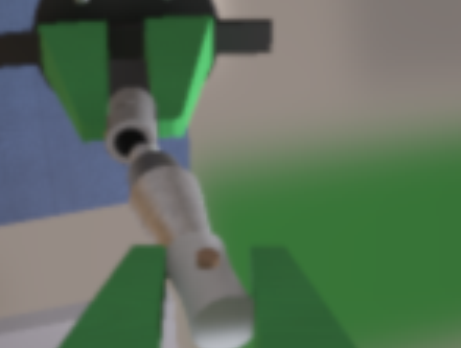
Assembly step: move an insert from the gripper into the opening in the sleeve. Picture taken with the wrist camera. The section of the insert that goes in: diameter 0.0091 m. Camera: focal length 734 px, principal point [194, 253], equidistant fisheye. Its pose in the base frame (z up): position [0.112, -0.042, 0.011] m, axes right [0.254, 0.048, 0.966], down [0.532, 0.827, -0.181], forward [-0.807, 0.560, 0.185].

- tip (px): [144, 157]
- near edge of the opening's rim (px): [130, 127]
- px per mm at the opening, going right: 3.4
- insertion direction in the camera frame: [-0.06, -0.59, 0.81]
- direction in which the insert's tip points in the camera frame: [-0.27, -0.56, 0.79]
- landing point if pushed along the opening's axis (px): [144, 143]
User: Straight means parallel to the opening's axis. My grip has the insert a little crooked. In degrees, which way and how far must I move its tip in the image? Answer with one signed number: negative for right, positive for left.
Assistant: -12°
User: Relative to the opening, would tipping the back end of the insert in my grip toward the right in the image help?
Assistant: No
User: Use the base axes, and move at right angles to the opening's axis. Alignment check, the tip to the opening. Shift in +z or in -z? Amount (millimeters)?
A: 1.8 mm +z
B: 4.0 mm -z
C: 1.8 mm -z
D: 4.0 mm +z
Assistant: B
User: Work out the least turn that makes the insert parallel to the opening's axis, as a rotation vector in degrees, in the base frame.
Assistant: [0, 12, 0]
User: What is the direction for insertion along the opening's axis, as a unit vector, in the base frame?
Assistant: [-0.98, -0.04, 0.20]
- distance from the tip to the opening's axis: 4.1 mm
